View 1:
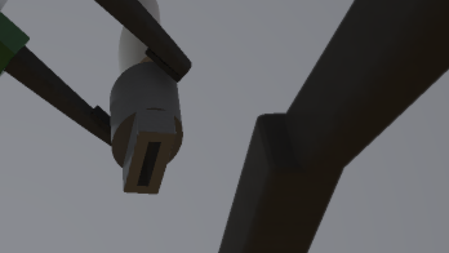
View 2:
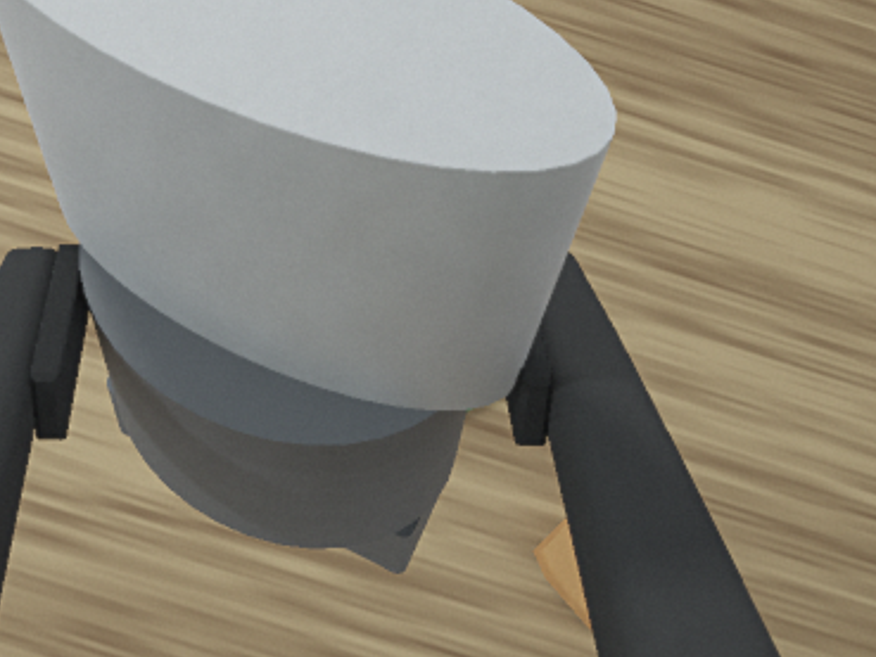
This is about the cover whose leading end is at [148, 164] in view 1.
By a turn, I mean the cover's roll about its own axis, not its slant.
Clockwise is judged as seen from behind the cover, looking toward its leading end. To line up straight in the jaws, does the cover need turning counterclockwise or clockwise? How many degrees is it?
counterclockwise, 27°
